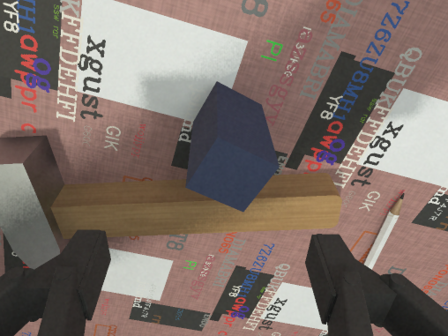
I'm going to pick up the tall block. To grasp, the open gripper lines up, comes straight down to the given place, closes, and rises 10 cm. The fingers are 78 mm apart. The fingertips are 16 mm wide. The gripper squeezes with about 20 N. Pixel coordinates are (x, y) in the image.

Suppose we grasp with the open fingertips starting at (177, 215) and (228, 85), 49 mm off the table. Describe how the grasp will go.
It's held firmly, and lifts cleanly.
